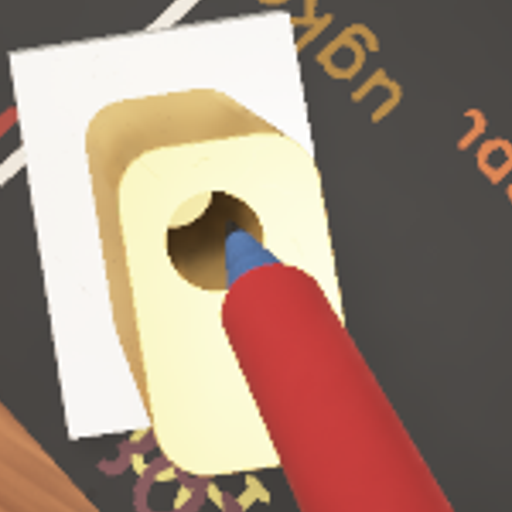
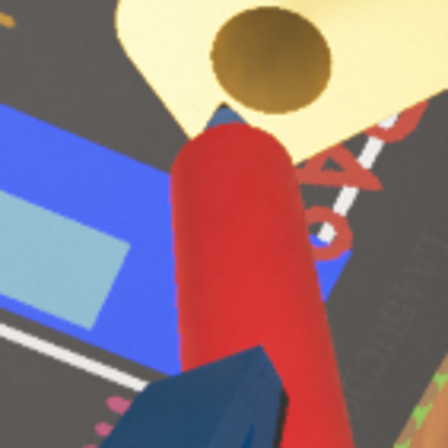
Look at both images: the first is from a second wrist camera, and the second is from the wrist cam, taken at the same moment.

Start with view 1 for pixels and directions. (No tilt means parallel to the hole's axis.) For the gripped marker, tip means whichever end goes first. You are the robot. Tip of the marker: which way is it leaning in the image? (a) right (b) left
b

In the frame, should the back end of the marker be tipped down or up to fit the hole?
up

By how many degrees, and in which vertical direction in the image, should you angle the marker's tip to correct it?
15° down

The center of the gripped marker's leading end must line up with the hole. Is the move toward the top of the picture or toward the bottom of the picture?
Down

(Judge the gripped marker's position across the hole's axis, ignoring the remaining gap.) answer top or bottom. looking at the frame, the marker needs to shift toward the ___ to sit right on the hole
bottom
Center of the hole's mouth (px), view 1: (215, 241)
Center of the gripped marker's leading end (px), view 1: (229, 224)
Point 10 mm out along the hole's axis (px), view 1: (227, 257)
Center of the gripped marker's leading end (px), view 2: (223, 106)
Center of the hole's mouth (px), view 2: (271, 61)
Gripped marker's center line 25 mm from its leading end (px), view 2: (233, 180)
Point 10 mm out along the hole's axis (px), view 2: (260, 95)
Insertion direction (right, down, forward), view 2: [0.03, -0.45, 0.89]
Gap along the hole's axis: 10.2 mm
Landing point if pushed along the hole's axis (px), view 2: (235, 71)
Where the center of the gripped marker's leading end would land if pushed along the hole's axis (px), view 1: (216, 209)
